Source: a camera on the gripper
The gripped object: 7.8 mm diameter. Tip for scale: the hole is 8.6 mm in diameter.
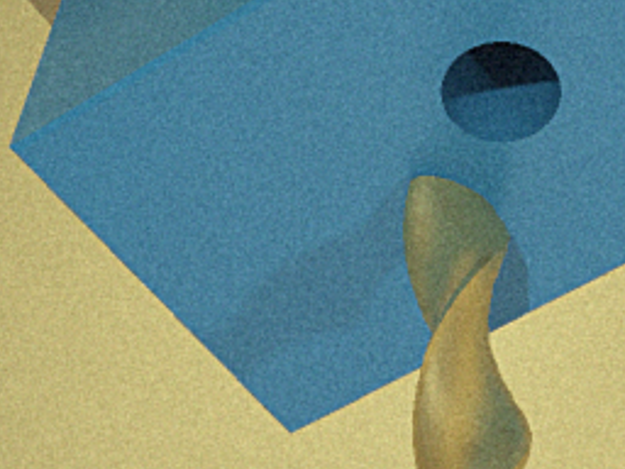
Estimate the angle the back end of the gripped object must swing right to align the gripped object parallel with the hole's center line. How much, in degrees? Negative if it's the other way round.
-4
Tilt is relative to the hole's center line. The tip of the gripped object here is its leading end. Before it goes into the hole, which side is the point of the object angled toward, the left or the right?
It's angled toward the left.
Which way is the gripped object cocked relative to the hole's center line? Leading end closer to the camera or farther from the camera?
closer
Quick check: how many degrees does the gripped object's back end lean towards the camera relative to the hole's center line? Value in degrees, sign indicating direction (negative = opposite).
-4
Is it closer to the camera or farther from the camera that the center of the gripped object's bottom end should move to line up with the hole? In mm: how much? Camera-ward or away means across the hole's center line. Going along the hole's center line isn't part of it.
closer, 9.4 mm
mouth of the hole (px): (501, 92)
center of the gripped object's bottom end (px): (453, 202)
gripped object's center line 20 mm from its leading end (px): (469, 398)
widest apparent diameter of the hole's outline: 120 px
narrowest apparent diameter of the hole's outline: 100 px
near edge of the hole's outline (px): (502, 41)
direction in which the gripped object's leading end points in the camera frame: [-0.06, -0.64, 0.77]
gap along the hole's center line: 0.5 mm
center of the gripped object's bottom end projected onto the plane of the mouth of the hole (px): (453, 198)
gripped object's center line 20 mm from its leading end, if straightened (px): (448, 382)
